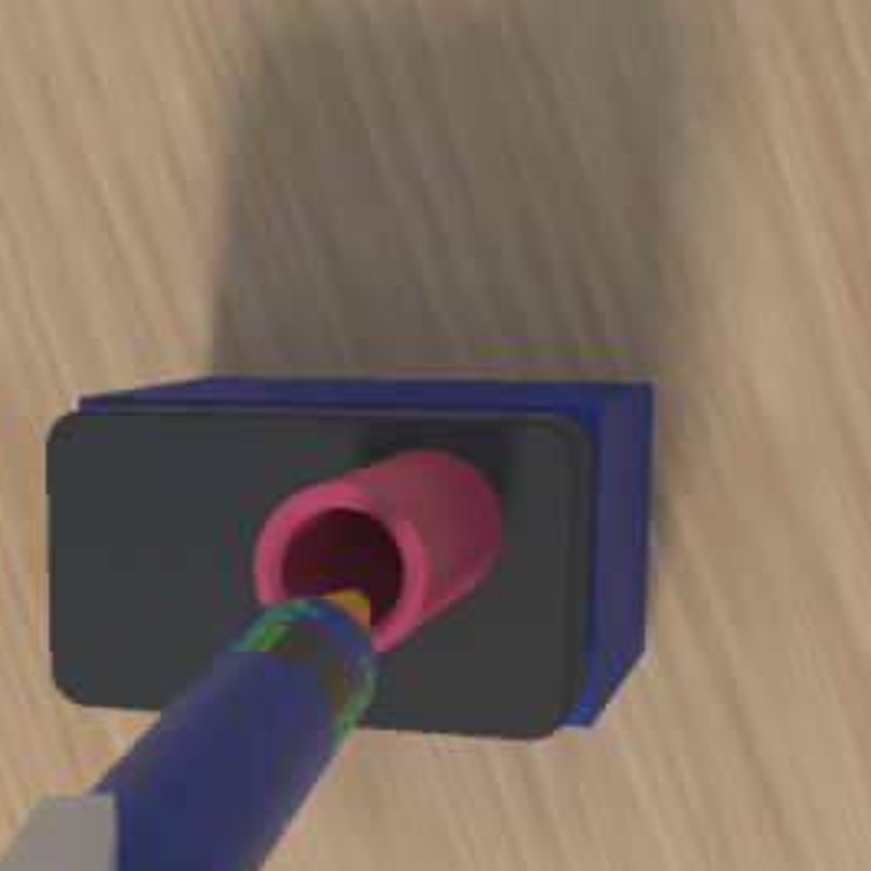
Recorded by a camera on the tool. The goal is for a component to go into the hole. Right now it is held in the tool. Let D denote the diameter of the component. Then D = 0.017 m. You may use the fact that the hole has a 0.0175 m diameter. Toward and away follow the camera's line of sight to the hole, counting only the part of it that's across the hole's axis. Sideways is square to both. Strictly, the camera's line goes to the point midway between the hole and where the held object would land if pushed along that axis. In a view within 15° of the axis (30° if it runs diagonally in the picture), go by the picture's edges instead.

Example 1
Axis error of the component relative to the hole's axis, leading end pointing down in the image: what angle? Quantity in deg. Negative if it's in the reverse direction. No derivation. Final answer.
-6.8
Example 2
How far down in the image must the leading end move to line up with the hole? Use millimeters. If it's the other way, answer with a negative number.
-4.0
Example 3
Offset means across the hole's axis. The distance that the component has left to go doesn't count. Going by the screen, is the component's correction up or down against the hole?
The correction is up on the screen.
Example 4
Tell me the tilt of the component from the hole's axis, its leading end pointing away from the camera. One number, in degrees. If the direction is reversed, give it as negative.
0.3
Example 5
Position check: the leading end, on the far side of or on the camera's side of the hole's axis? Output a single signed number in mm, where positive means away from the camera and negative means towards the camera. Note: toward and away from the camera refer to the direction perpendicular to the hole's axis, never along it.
-2.4
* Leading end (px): (363, 592)
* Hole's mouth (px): (339, 572)
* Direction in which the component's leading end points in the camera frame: [0.28, -0.27, 0.92]
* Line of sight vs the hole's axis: 18.2°
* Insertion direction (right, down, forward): [0.35, -0.17, 0.92]
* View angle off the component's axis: 18.9°
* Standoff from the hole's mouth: 2.7 mm
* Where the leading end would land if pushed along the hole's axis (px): (368, 589)
